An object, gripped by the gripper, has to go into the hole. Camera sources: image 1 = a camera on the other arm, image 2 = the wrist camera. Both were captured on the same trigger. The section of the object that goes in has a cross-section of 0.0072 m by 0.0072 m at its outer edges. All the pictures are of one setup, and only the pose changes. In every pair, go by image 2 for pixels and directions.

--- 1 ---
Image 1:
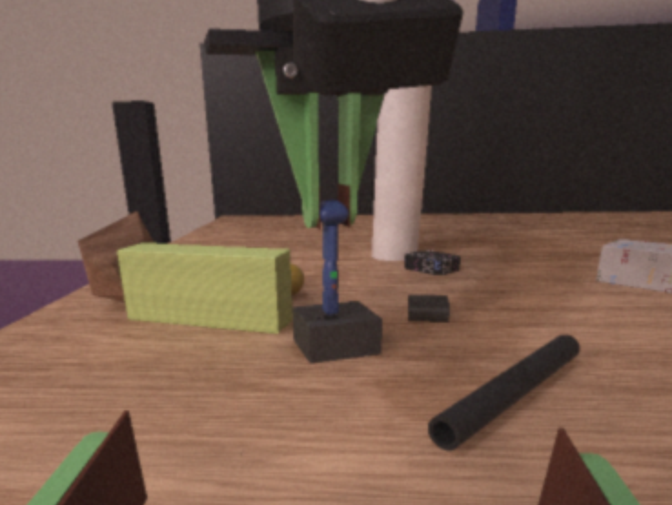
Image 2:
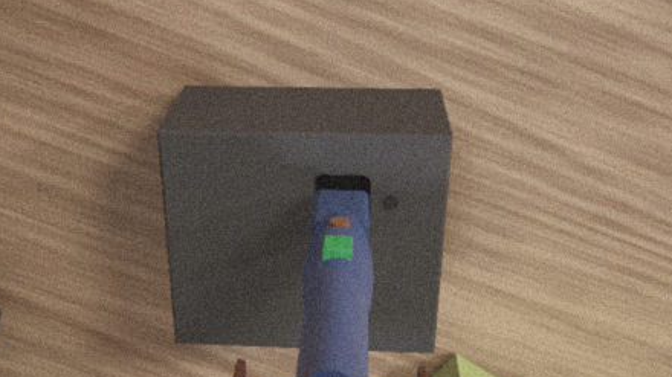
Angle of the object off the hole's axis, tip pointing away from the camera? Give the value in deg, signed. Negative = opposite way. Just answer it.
0

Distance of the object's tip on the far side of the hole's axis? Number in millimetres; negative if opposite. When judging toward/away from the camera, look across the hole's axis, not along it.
0.0

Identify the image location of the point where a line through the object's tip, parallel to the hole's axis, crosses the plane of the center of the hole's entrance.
x=341, y=200

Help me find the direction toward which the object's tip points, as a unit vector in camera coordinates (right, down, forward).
[0.09, -0.46, 0.89]

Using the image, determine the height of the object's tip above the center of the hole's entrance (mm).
2.9 mm

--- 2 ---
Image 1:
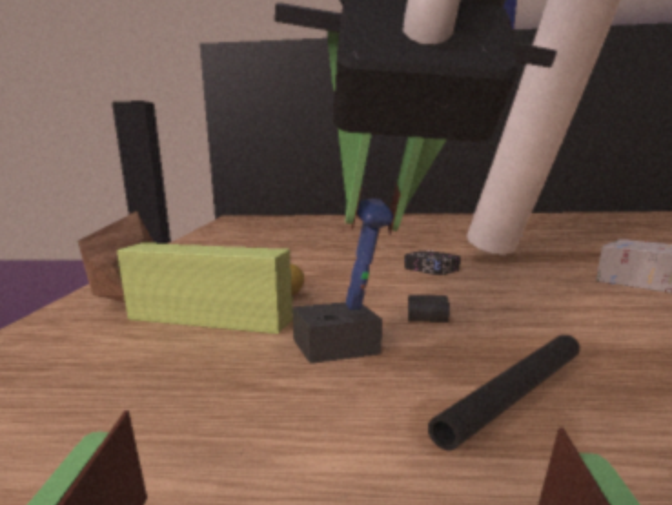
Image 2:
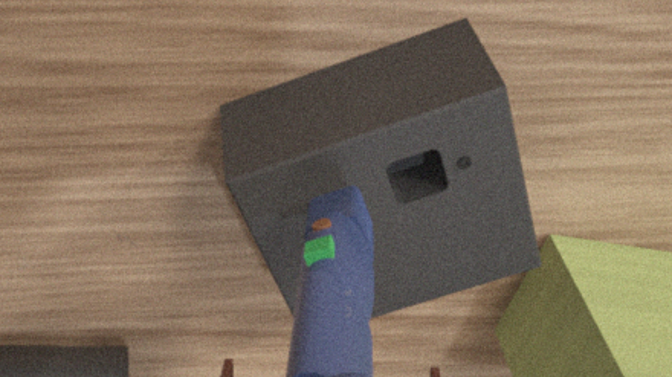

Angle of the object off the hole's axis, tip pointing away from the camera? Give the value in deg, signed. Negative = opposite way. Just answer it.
15

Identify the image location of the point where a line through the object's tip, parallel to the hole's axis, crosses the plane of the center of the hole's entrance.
x=335, y=185

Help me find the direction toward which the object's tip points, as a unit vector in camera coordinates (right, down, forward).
[0.09, -0.46, 0.89]

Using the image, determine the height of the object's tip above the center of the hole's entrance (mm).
5.6 mm

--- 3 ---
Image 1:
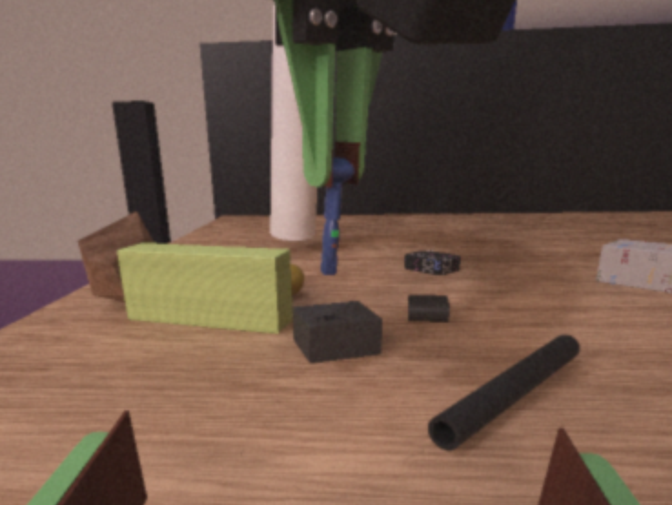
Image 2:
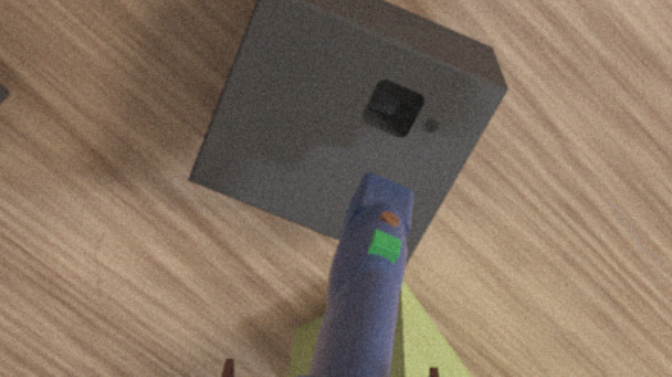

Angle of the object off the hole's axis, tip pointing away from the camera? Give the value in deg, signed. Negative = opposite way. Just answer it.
1

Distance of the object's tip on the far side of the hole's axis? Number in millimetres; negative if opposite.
3.6

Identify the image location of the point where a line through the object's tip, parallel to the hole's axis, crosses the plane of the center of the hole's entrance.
x=380, y=131

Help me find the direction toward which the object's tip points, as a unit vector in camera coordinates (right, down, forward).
[0.19, -0.50, 0.85]

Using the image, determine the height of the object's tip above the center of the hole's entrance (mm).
22.5 mm
